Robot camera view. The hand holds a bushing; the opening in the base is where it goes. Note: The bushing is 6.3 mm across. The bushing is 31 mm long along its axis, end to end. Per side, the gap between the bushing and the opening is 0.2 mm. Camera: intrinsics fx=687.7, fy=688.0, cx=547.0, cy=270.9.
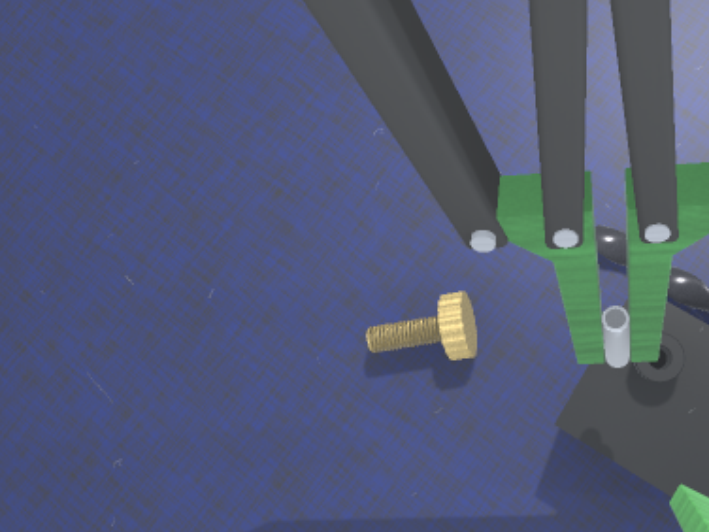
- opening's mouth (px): x=659, y=357
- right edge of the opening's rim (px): x=671, y=357
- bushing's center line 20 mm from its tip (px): x=616, y=333
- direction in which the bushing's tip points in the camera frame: [0.11, 0.39, 0.91]
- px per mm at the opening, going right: 3.4
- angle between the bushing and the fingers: 14°

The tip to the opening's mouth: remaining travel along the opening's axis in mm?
Hard to tell when looking along the axis: probably 5 to 27 mm. A side view would help.
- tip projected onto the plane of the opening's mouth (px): x=617, y=357

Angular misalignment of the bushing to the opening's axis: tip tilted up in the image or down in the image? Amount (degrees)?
down, 15°

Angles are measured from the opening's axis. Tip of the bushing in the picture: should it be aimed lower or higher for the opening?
higher
